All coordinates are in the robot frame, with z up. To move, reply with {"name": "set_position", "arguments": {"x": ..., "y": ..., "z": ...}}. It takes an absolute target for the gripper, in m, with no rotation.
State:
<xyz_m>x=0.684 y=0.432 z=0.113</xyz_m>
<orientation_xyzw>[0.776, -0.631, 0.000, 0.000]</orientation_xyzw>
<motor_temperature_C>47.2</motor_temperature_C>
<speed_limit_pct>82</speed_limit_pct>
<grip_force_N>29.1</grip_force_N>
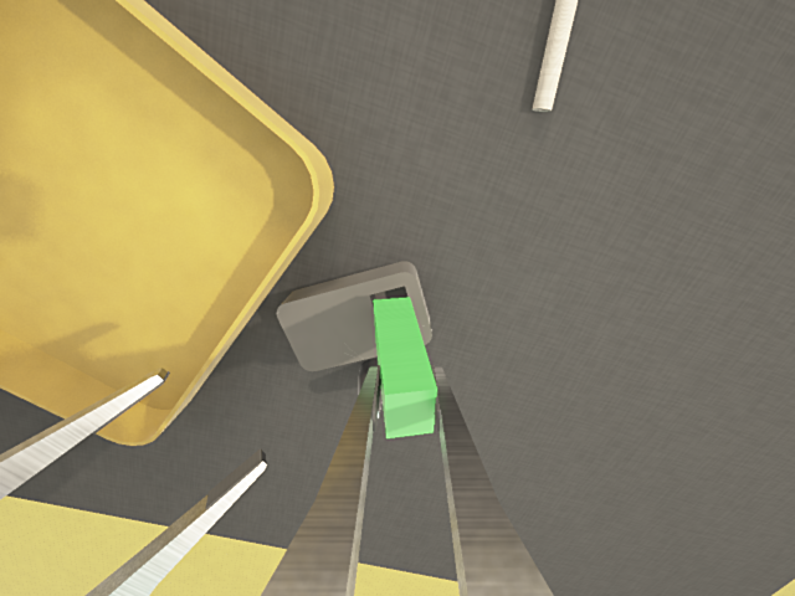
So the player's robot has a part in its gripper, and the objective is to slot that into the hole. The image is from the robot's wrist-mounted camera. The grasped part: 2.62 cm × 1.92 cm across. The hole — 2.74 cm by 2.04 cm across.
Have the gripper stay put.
{"name": "set_position", "arguments": {"x": 0.684, "y": 0.432, "z": 0.113}}

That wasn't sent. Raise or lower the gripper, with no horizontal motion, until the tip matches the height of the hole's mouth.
{"name": "set_position", "arguments": {"x": 0.684, "y": 0.432, "z": 0.106}}

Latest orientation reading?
[0.776, -0.631, 0.000, 0.000]
